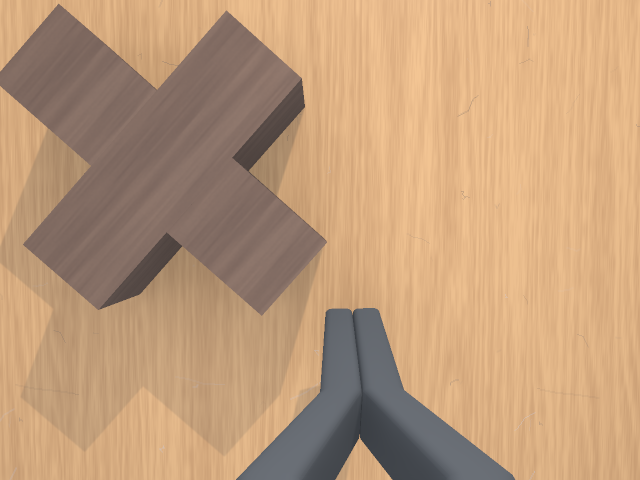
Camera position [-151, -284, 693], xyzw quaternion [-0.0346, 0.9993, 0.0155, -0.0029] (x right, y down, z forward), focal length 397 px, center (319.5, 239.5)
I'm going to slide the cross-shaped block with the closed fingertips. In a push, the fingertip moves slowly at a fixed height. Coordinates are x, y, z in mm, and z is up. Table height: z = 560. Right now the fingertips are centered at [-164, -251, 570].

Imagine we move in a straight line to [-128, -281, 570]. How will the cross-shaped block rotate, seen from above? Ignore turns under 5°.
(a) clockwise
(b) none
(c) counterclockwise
b

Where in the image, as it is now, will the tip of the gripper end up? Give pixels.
[244, 232]

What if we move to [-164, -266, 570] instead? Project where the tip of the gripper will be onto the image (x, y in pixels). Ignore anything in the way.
[355, 287]
